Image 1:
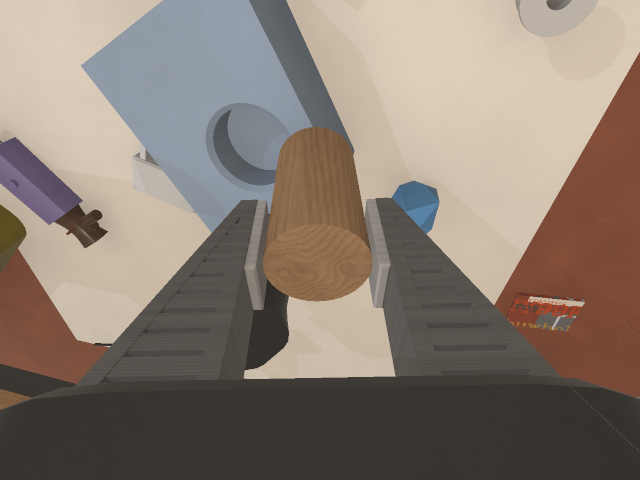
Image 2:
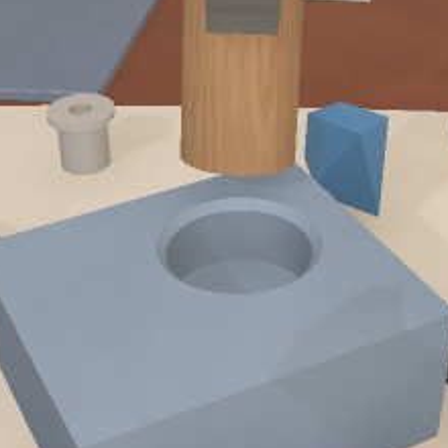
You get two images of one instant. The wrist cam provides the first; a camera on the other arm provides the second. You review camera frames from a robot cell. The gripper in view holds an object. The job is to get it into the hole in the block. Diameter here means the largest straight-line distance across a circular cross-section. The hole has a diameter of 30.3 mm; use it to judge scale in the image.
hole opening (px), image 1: (250, 151)
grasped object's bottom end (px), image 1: (316, 163)
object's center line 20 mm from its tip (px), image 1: (316, 196)
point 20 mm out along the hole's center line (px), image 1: (228, 177)
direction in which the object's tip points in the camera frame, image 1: [-0.02, -0.66, 0.75]
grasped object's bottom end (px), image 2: (237, 156)
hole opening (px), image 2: (239, 242)
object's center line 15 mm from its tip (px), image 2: (240, 91)
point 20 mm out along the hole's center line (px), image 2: (237, 159)
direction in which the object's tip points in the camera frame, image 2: [-0.04, 0.92, 0.40]
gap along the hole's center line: 5.4 mm
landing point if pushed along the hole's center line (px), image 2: (238, 177)
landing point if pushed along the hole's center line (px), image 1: (319, 156)
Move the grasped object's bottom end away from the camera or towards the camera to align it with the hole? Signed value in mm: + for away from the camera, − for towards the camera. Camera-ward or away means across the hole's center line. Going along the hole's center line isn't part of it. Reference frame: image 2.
-25.6
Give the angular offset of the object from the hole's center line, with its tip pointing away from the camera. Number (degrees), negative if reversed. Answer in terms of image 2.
-12
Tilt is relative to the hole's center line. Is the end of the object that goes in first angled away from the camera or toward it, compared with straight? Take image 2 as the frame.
toward
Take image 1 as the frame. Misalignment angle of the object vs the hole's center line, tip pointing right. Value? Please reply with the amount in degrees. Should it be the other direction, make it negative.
-12
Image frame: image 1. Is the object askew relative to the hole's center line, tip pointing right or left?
left
